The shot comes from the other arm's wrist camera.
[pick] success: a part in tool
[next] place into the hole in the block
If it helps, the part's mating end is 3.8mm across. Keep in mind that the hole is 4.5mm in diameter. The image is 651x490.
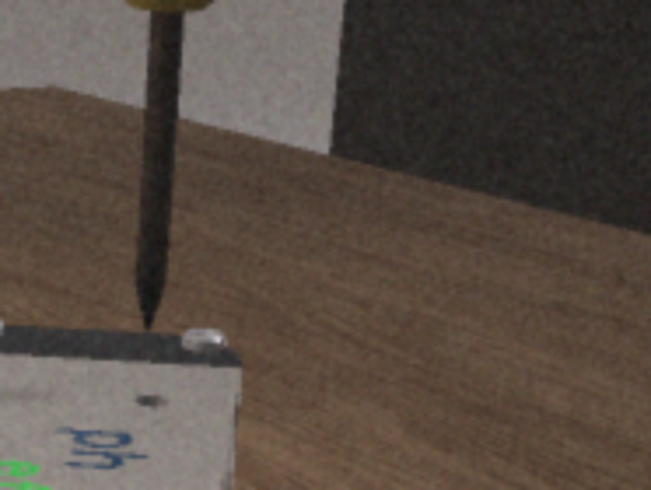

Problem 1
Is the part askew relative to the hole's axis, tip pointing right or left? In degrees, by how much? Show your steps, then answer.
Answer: Tip at (147, 330)
30 mm back along its center line: (163, 68)
If it were straight, that would be at (160, 66)
The difference has a component of 3.3 px right
At about 8.94 px/mm, that's 3.3 / 8.94 = 0.4 mm
Its top leans asin(0.4 / 30) = 1° that way, so its tip points left
Answer: Left, 1 degree
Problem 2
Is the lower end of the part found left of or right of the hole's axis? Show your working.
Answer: Tip at (147, 330), hole at (152, 401)
Gap along the axis ≈ 7.7 mm
Pushed straight in, it lands at (144, 392)
Its miss has a component of 8.2 px left
Scale that way ≈ 8.19 px/mm
Offset = 8.2 / 8.19 = 1.0 mm
Answer: Left
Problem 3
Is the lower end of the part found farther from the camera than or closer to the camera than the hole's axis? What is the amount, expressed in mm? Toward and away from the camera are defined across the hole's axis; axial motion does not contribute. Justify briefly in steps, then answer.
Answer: Tip at (147, 330), hole at (152, 401)
Gap along the axis ≈ 7.7 mm
Pushed straight in, it lands at (144, 392)
Its miss has a component of 8.2 px farther from the camera
Scale that way ≈ 2.42 px/mm
Offset = 8.2 / 2.42 = 3.4 mm
Answer: Farther, 3.4 mm
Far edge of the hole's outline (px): (152, 395)
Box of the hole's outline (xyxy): [133, 395, 170, 406]
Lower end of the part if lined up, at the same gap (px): (155, 338)
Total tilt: 3 degrees
